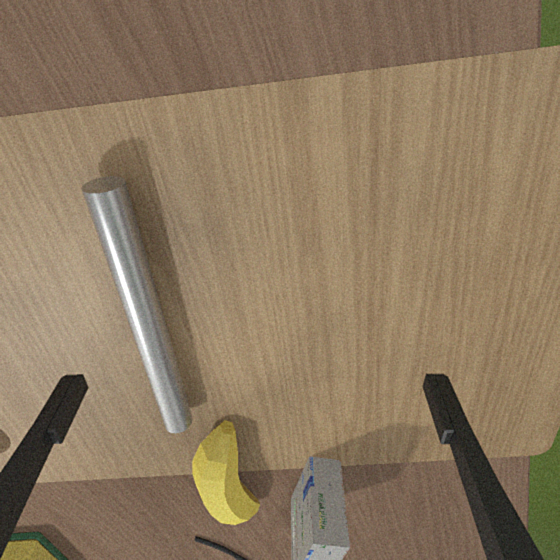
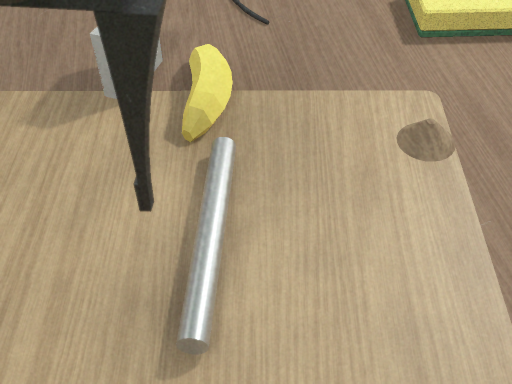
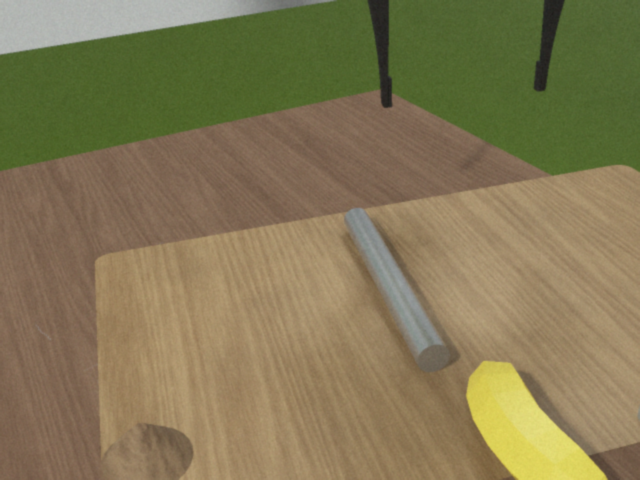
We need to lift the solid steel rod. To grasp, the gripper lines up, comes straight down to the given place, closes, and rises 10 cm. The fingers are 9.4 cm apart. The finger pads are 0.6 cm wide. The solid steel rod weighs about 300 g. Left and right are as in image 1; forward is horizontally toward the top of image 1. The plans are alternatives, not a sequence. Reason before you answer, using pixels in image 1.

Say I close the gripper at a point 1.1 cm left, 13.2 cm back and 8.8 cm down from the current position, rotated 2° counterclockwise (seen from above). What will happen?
Open fingertips: [176, 414] and [327, 411]
Their height above the table: 0.8 cm
Way in: a finger hits the solid steel rod at [172, 424].
Answer: A finger hits the solid steel rod on the way in.

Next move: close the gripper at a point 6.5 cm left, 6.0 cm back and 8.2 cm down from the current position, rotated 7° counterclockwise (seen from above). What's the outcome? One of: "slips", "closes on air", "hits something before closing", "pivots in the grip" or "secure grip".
Open fingertips: [56, 342] and [231, 326]
Their height above the table: 1.4 cm
Way in: clear.
The fingers overlap it by 0.3 cm from their tips.
They meet a corner or a slope.
That's too steep for friction to hold.
Answer: slips

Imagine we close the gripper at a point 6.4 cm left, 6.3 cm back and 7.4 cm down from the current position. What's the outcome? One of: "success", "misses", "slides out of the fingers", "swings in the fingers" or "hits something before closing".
Open fingertips: [47, 349] and [232, 348]
Their height above the table: 2.3 cm
Way in: clear.
Between the pads: nothing. They close 0.5 cm short of it.
Answer: misses

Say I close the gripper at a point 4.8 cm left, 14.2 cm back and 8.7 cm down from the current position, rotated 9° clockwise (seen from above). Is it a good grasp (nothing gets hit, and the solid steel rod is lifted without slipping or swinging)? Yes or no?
Open fingertips: [119, 416] and [268, 430]
Their height above the table: 0.9 cm
Way in: clear.
The fingers overlap it by 0.8 cm from their tips.
They only catch its edge, so the first finger pushes it aside.
Answer: No

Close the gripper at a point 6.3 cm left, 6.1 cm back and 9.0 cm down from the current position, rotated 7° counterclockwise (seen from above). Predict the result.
Open fingertips: [66, 332] and [236, 316]
Their height above the table: 0.6 cm
Way in: clear.
The fingers overlap it by 1.2 cm from their tips.
Width at the pads: 1.7 cm
Once gripped, the pads press on it head-on.
Weight: about 300 g
Center of mass: [148, 327], 0.1 cm horizontally from the middle of where it's gripped
The pads can hold that.
Answer: It's held firmly, and lifts cleanly.

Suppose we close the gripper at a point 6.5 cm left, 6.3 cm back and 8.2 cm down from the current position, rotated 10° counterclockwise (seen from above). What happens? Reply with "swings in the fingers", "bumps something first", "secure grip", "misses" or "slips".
Open fingertips: [59, 349] and [230, 326]
Their height above the table: 1.5 cm
Way in: clear.
The fingers overlap it by 0.3 cm from their tips.
They meet a corner or a slope.
That's too steep for friction to hold.
Answer: slips
